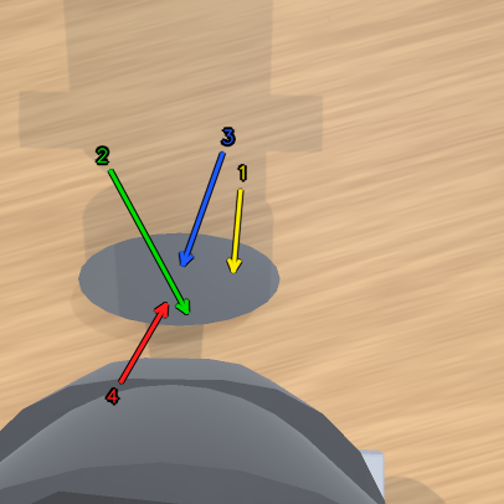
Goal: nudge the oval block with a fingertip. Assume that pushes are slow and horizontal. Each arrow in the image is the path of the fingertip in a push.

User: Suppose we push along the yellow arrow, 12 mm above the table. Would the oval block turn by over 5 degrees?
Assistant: Yes

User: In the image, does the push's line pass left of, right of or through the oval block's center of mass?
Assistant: Right of it

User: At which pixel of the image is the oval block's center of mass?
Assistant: (179, 281)

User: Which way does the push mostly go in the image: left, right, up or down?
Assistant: down
